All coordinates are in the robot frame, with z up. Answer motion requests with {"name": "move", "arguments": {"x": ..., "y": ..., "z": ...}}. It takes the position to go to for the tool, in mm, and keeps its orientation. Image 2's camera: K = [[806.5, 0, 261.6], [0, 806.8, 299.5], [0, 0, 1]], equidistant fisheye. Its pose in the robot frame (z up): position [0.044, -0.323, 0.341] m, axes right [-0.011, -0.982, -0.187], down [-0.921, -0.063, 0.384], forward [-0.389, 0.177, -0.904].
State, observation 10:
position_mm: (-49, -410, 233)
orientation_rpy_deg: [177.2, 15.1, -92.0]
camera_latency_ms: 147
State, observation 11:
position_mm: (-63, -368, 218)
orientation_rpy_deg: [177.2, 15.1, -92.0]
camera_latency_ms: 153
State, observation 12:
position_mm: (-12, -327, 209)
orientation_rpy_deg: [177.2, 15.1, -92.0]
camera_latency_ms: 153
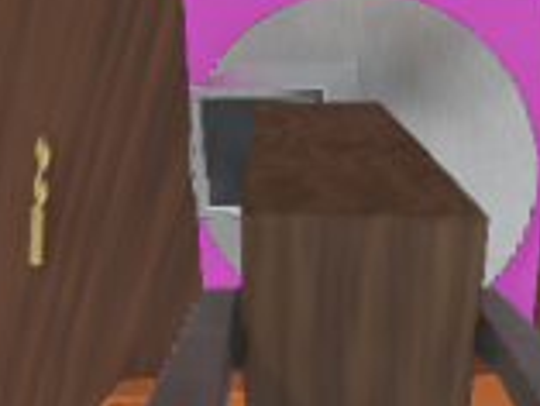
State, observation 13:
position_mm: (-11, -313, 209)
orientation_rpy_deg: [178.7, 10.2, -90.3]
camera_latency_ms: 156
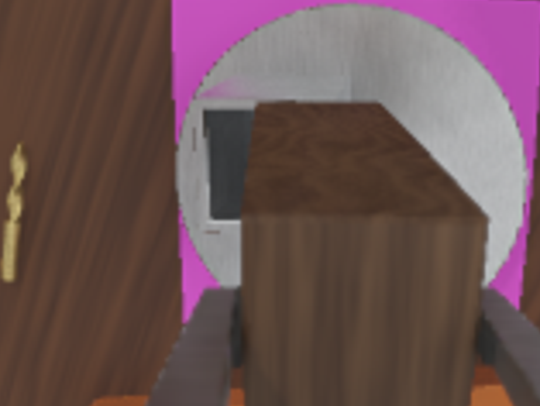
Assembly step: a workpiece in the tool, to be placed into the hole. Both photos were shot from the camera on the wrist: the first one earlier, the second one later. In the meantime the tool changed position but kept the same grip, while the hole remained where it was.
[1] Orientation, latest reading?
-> [178.7, 10.2, -90.3]
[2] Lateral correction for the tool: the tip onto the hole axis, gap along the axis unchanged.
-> {"name": "move", "arguments": {"x": -17, "y": -293, "z": 209}}
